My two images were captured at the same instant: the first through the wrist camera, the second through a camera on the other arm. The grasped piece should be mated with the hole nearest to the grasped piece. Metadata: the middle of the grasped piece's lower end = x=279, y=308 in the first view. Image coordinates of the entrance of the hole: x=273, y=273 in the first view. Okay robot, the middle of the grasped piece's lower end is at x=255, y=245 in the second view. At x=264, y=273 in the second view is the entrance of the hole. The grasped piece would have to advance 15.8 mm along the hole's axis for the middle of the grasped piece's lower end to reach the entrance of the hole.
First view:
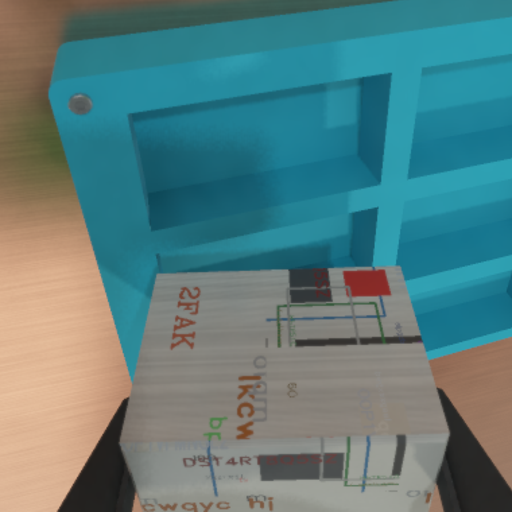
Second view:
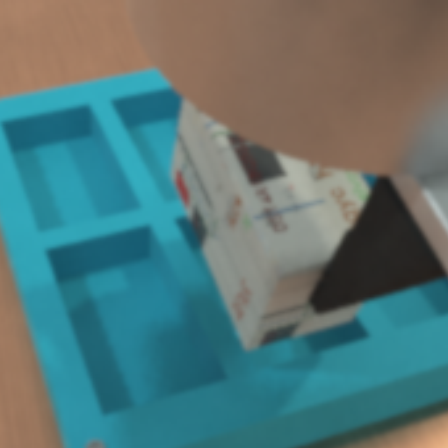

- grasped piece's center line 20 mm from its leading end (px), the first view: x=282, y=388
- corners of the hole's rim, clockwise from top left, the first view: x=155, y=254, x=378, y=206, x=370, y=289, x=172, y=338
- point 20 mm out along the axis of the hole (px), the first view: x=295, y=336
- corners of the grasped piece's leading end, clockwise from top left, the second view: x=174, y=178, x=262, y=157, x=345, y=319, x=247, y=348
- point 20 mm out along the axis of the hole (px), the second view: x=273, y=222
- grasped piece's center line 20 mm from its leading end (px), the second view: x=271, y=203
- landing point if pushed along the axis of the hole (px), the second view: x=249, y=284
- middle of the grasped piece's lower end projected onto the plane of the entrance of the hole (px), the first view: x=263, y=260

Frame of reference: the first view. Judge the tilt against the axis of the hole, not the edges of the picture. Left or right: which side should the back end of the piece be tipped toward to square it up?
Right

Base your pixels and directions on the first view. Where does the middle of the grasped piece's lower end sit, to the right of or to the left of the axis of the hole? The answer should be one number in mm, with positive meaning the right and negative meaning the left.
-1

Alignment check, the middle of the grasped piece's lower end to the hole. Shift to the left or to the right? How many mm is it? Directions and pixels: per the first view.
1 mm right

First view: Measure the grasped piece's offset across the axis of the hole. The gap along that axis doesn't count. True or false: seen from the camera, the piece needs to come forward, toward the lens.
False

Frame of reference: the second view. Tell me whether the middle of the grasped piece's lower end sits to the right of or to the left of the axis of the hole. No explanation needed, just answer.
left

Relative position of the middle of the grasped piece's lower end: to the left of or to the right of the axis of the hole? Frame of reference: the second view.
left
